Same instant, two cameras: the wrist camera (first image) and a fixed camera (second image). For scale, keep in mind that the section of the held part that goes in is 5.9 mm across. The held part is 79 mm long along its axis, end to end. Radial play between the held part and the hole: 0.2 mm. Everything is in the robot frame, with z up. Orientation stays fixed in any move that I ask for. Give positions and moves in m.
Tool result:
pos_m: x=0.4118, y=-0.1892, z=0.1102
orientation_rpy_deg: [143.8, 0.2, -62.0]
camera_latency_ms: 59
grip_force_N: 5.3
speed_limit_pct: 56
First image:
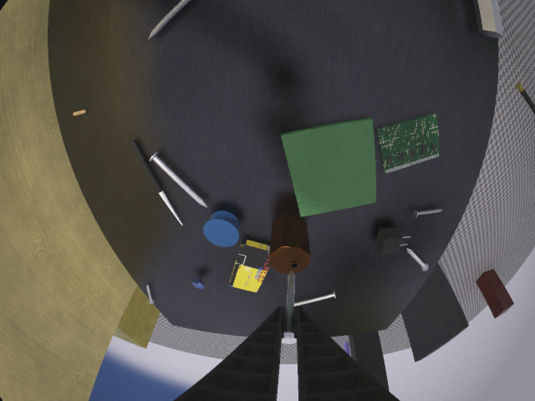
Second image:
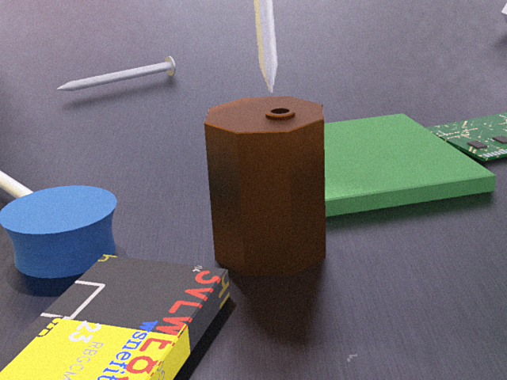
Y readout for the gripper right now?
-0.1892 m
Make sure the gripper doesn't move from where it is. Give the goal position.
x=0.4118, y=-0.1892, z=0.1102
